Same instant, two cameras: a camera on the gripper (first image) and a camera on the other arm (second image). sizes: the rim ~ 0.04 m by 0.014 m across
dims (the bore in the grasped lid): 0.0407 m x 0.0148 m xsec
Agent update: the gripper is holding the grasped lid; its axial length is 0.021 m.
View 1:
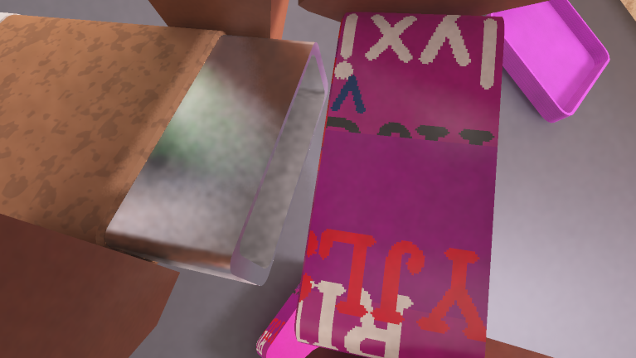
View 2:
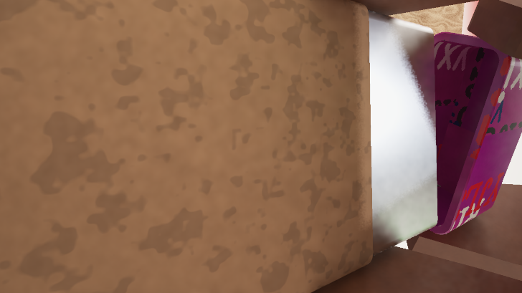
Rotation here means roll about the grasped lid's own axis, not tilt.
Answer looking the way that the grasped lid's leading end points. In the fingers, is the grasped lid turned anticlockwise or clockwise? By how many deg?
10.5° clockwise
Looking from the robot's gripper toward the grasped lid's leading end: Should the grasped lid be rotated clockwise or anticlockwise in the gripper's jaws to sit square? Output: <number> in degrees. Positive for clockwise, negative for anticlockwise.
-10.5
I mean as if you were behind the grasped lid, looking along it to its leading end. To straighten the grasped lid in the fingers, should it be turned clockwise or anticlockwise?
anticlockwise
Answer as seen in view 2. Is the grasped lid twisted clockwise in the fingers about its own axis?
no
